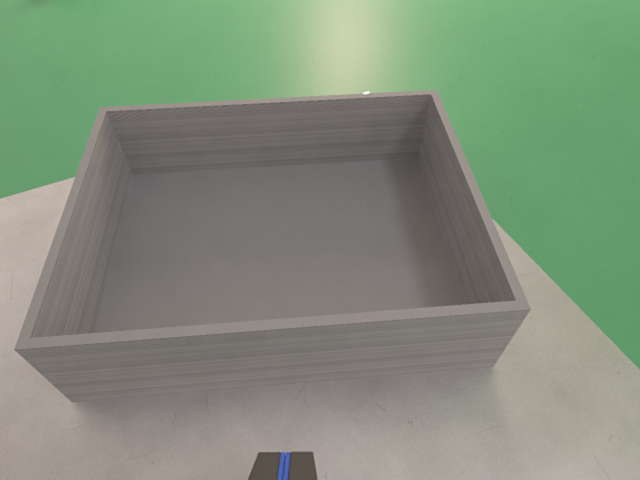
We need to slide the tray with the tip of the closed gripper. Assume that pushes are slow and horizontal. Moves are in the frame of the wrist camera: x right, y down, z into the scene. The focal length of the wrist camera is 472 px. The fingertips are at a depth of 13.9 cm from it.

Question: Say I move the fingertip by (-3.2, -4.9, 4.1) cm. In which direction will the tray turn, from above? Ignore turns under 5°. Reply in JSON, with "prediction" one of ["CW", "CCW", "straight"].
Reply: {"prediction": "CW"}

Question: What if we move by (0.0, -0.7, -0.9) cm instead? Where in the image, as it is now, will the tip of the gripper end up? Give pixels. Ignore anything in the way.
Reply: (283, 458)

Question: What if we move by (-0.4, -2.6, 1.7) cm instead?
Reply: (278, 362)

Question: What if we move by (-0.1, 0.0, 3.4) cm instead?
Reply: (288, 422)

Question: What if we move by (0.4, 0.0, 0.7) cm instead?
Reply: (300, 455)

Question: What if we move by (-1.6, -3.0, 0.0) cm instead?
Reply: (231, 364)
